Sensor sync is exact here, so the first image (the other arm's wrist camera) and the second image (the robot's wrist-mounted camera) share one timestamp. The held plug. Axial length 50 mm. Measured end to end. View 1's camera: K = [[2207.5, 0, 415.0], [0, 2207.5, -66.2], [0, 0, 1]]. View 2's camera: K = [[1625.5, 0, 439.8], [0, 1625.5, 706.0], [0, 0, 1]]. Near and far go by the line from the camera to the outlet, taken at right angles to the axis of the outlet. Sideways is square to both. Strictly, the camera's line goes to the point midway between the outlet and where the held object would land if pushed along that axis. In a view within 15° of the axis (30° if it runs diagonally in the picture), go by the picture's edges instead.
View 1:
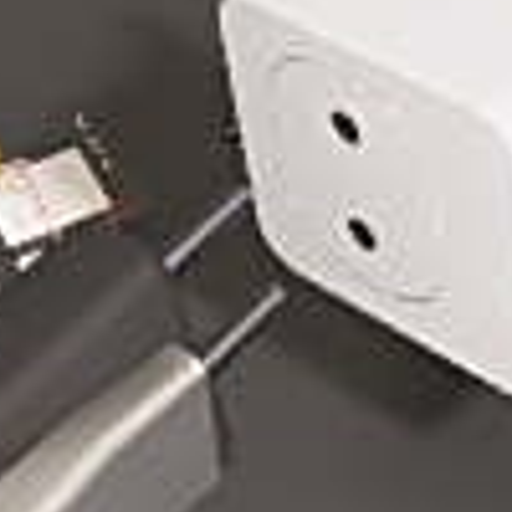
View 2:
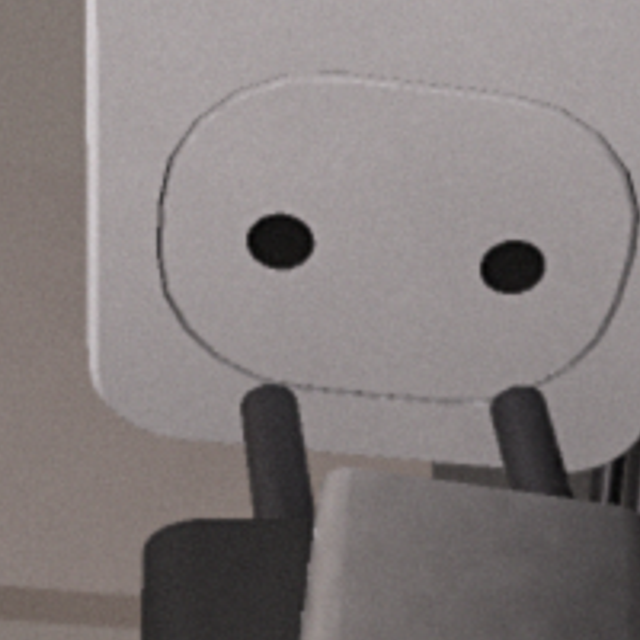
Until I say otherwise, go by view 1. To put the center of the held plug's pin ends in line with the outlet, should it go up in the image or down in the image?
down

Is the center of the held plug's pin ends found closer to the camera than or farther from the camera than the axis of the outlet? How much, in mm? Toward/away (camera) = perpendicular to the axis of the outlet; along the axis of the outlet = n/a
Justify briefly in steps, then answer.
View 1: tip at [262, 242], outlet at [354, 182]
View 2: tip at [394, 402], outlet at [398, 255]
Let g be the gap along the axis, d the offset away from view 1's camera, and s the offset downward in view 1
s ≈ -1.2 mm
In view 1 it looks 14.3 mm out along the axis: 0.87 g + 0.5 d = 14.3
In view 2 it looks -0.7 mm across the axis (right is positive): 0.61 d + 0.79 s = -0.7
Solving: g = 16.2 mm, d = 0.4 mm
=> 0.4 mm farther

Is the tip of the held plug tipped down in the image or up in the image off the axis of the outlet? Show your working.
Tip at [262, 242]
20 mm back along its center line: [154, 344]
If it were straight, that would be at [149, 331]
The difference has a component of 13.6 px down in the image
At about 7.98 px/mm, that's 13.6 / 7.98 = 1.7 mm
Its tail end leans asin(1.7 / 20) = 5° that way, so its tip points up in the image
=> up

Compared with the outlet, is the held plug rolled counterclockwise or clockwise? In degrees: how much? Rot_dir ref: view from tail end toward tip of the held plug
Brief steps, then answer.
Across its tip, its midline runs from [251, 236] to [273, 248]
Matched to the outlet, that would run from [251, 236] to [273, 249]
So it's rolled about 1° counterclockwise
=> 1° counterclockwise

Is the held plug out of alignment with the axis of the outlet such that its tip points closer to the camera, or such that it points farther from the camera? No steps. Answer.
closer

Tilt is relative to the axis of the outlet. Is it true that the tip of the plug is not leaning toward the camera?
No
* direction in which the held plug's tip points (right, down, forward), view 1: [0.64, -0.57, 0.51]
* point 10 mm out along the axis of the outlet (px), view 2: [401, 336]
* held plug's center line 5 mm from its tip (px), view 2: [404, 448]
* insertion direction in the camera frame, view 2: [-0.04, -0.79, 0.61]
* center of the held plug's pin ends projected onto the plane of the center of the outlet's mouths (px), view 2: [389, 266]
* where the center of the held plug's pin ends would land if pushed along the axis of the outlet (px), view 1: [347, 175]
